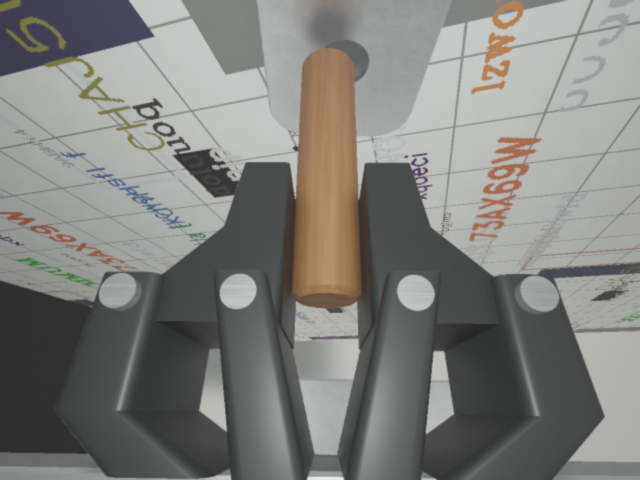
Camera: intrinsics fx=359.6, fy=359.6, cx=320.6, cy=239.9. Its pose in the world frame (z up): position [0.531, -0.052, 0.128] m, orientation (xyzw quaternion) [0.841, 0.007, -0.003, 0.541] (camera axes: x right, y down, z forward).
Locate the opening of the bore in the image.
(342, 63)
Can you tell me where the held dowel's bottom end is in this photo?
(327, 68)
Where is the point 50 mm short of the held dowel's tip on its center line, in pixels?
(326, 275)
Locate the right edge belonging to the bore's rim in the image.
(369, 63)
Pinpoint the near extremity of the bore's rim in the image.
(343, 39)
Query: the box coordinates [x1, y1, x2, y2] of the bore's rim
[316, 39, 369, 85]
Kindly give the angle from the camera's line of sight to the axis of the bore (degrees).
39 degrees
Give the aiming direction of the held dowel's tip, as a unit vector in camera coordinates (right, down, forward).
[0.01, -0.91, 0.41]
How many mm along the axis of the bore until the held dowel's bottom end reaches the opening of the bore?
6.0 mm
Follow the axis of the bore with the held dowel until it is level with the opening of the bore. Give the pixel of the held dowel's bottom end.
(328, 50)
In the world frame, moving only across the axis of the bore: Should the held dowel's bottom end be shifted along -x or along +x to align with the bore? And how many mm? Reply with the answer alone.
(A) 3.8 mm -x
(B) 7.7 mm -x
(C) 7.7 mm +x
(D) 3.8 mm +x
D
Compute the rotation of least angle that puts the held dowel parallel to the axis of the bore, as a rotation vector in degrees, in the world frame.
[0, 0, 0]
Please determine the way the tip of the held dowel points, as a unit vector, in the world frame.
[0.00, 0.00, -1.00]
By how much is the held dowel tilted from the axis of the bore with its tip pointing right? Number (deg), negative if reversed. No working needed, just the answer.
0
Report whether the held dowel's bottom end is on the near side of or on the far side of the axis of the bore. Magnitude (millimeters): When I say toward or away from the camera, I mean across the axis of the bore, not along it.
Near side, 3.9 mm
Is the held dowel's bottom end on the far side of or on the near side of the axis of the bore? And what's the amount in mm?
Near side, 3.9 mm
